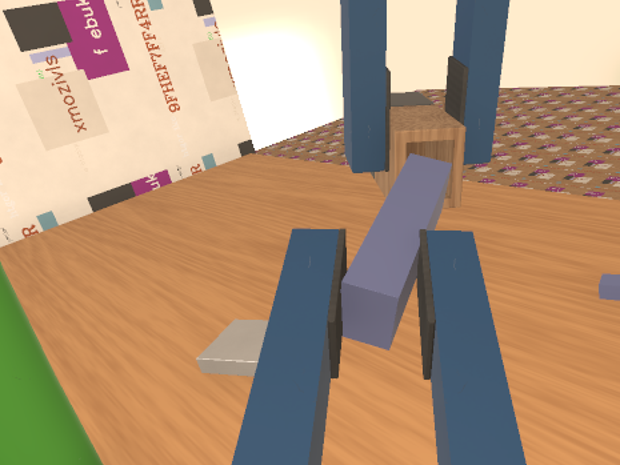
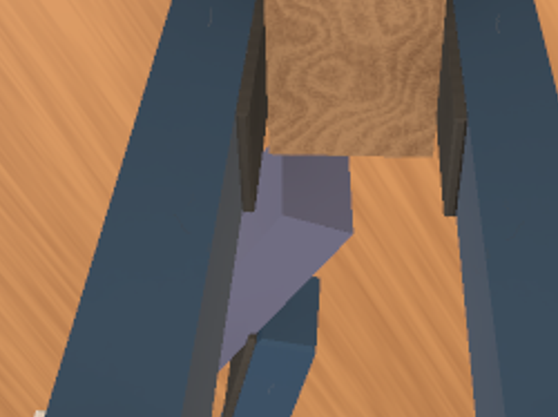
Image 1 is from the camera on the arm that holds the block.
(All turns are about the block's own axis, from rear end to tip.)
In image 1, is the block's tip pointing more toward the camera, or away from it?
Away
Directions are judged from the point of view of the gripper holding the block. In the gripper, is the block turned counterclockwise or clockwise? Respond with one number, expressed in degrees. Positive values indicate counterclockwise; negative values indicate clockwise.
-6
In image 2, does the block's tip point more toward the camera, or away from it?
Toward
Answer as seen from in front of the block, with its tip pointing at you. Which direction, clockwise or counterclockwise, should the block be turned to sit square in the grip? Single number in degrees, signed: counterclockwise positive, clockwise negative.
-6
